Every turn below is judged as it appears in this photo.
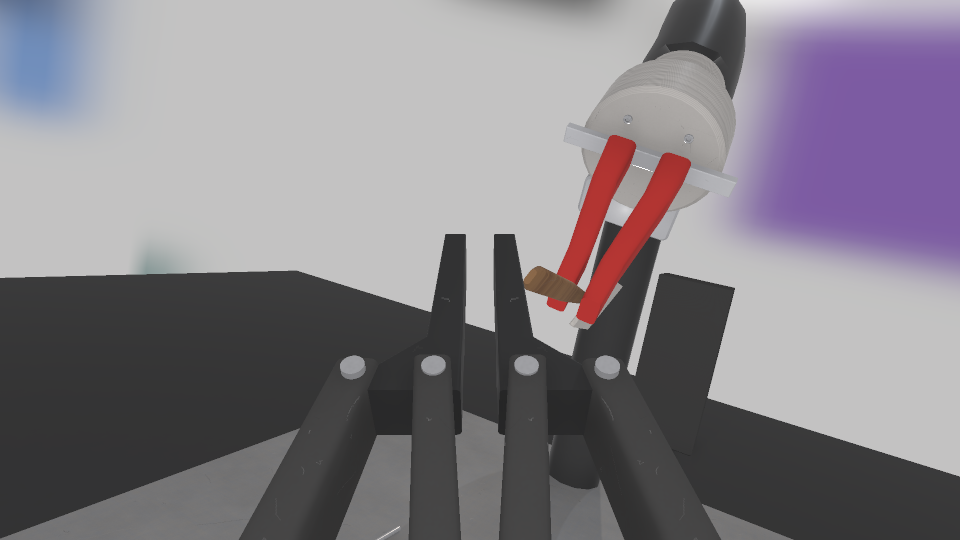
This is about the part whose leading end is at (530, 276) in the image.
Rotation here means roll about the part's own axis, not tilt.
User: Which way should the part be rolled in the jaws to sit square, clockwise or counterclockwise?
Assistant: Counterclockwise
